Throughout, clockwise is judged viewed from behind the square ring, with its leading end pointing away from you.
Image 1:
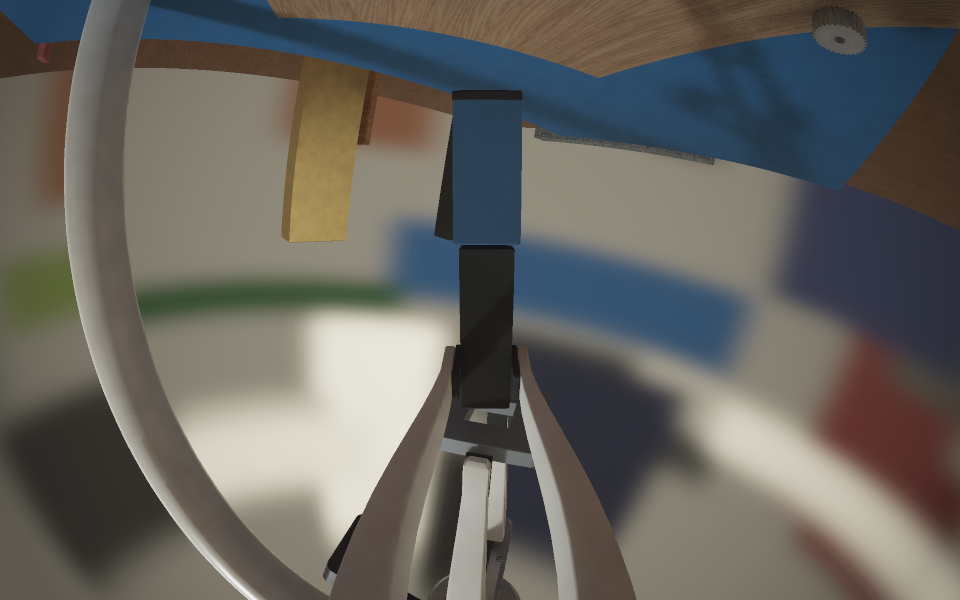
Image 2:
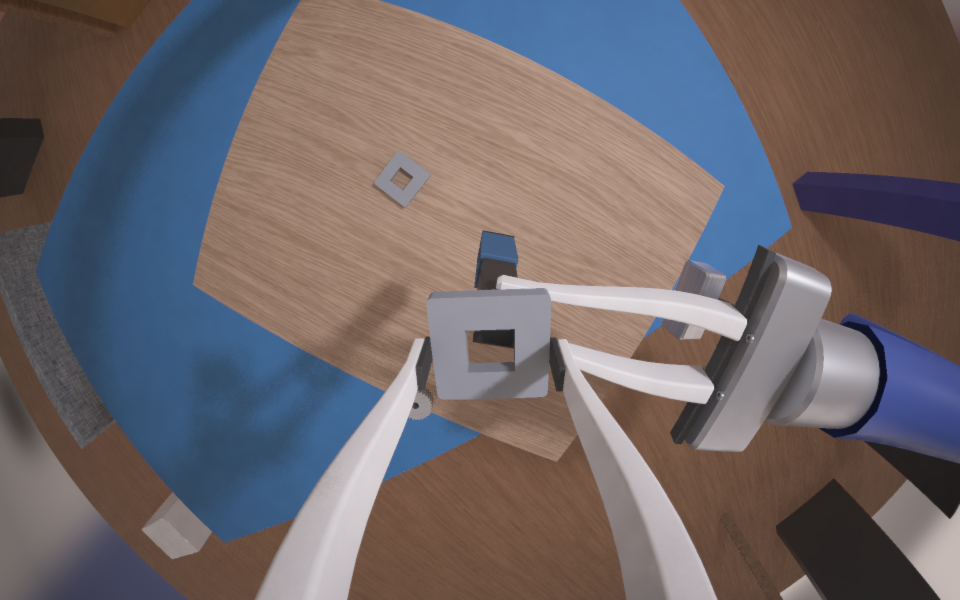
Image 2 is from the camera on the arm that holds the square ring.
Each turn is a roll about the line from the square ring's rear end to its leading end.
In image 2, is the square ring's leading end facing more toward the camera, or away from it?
away

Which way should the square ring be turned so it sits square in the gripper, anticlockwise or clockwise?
clockwise
